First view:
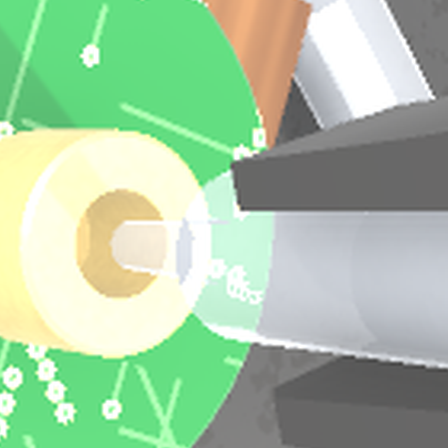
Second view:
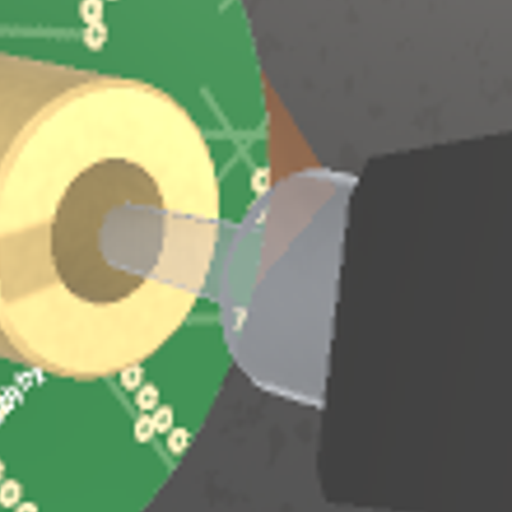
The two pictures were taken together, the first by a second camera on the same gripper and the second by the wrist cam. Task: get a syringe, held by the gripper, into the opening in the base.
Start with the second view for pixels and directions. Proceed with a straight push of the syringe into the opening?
Yes. It's lined up and straight, so push it straight in.
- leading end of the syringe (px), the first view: [131, 244]
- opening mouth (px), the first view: [121, 244]
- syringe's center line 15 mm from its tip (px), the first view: [271, 256]
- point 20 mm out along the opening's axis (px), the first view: [312, 259]
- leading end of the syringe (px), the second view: [124, 235]
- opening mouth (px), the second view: [109, 231]
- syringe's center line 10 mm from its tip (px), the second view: [266, 272]
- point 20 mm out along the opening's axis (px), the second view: [406, 309]
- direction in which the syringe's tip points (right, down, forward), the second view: [-0.68, -0.20, 0.71]
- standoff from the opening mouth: 1 mm
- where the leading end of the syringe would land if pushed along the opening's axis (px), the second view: [109, 231]
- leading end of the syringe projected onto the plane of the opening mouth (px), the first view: [121, 244]
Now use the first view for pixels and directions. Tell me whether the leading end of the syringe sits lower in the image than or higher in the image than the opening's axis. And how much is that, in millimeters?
0 mm
